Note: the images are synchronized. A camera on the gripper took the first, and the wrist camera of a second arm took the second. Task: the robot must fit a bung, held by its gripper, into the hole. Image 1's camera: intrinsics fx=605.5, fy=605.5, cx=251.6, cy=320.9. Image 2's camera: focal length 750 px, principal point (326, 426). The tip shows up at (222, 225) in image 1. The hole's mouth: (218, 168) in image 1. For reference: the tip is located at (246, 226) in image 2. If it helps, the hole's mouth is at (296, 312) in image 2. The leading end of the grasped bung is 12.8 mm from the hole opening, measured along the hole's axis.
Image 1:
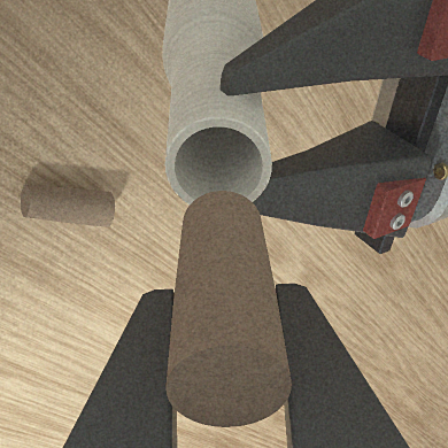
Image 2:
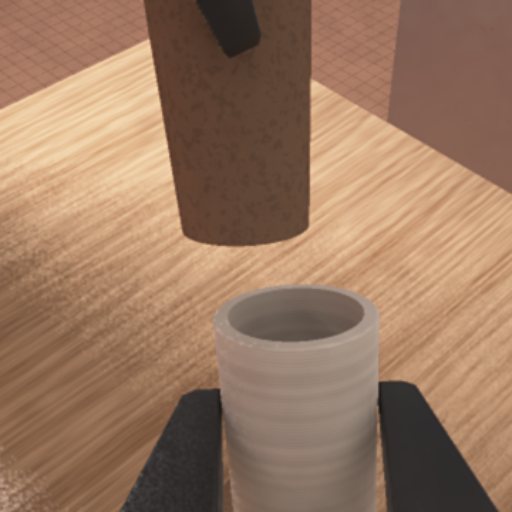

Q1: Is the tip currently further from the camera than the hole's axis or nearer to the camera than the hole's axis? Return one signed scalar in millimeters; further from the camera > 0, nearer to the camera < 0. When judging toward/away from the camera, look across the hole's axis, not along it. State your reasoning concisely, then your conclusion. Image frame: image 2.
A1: Image 2: tip at (246, 226), hole at (296, 312)
Image 1: tip at (222, 225), hole at (218, 168)
Let g be the gap along the axis, d the offset away from image 2's camera, and s the offset to the right in image 2
s ≈ -6.1 mm
In image 2 it looks 11.5 mm out along the axis: 0.92 g + 0.39 d + 0.01 s = 11.5
In image 1 it looks 0.2 mm across the axis (right is positive): -1.0 d + 0.09 s = 0.2
Solving: g = 12.9 mm, d = -0.7 mm
Answer: -0.7
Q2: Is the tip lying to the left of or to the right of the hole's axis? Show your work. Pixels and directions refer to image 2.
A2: Tip at (246, 226), hole at (296, 312)
Gap along the axis ≈ 12.8 mm
Pushed straight in, it lands at (253, 317)
Its miss has a component of 43.0 px to the left
Scale that way ≈ 7.1 px/mm
Offset = 43.0 / 7.1 = 6.1 mm
Answer: Left
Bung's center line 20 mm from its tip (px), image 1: (224, 286)
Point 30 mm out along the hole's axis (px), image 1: (222, 250)
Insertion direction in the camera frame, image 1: [-0.06, -0.69, 0.72]
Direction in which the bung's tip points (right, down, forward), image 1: [-0.06, -0.69, 0.72]
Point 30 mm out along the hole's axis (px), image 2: (285, 81)
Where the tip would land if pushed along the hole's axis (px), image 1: (220, 192)
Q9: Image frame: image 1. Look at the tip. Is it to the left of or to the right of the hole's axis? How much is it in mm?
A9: 0.2 mm right
